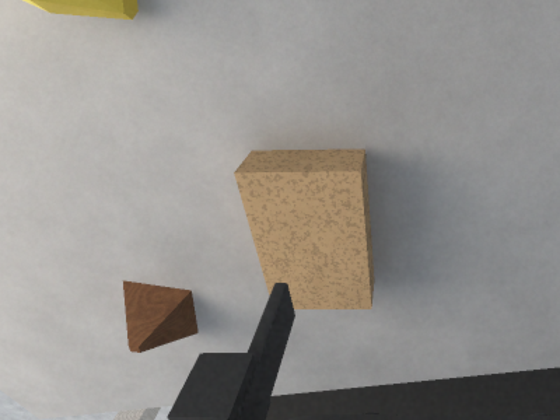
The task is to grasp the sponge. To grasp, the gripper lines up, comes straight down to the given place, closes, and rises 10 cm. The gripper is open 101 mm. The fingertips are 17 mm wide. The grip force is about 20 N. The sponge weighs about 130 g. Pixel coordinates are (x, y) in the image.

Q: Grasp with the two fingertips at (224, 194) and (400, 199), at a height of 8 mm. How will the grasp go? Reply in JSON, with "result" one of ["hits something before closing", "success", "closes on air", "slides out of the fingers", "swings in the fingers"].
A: {"result": "success"}
